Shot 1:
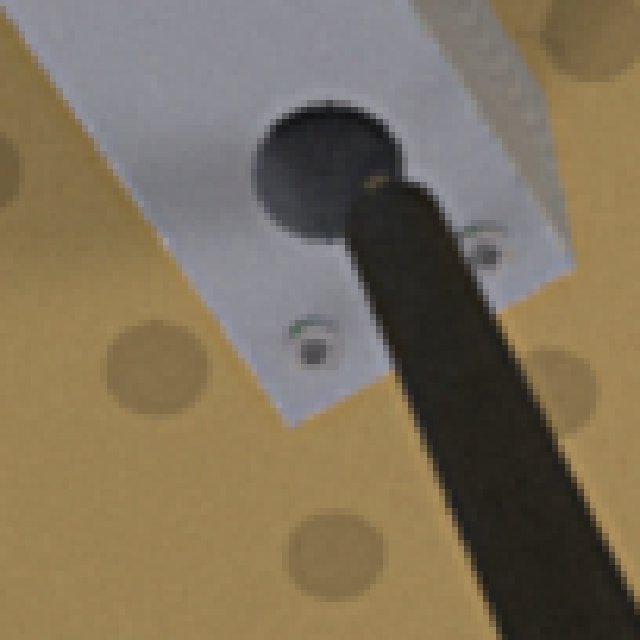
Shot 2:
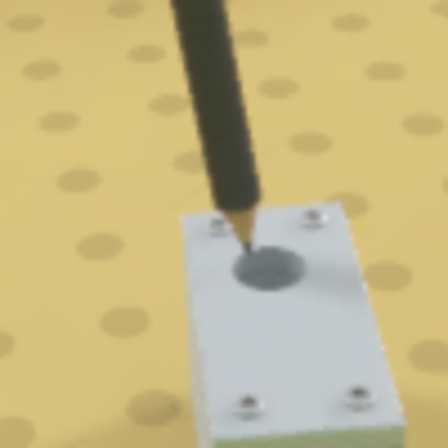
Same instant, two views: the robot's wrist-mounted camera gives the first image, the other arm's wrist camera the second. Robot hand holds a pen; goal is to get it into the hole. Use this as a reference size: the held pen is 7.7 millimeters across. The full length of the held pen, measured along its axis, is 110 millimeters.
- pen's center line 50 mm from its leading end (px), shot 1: (502, 471)
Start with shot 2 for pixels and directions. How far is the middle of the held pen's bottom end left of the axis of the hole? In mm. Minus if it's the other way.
3
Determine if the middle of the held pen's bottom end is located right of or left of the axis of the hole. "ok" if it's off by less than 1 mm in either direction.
left
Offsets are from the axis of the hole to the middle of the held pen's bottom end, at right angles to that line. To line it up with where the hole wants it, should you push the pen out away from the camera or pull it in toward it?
Pull in
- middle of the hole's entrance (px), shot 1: (329, 173)
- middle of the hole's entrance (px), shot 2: (269, 268)
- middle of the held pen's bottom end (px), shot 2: (248, 252)
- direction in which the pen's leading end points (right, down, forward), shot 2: [0.20, 0.82, 0.54]
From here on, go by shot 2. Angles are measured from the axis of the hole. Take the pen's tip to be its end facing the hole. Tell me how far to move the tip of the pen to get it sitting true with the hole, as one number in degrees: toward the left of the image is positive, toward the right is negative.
9°
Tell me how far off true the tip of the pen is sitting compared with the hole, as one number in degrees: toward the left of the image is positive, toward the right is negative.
-9°
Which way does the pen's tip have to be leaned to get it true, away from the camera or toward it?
Away
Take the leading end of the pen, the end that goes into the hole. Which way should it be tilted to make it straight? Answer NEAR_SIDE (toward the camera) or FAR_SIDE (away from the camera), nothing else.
FAR_SIDE
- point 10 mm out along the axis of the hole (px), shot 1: (327, 223)
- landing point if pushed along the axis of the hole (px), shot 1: (374, 170)
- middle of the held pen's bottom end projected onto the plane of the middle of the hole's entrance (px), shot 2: (248, 264)
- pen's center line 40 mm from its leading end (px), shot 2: (201, 20)
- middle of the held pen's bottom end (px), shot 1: (374, 181)
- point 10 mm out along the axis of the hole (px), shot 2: (268, 215)
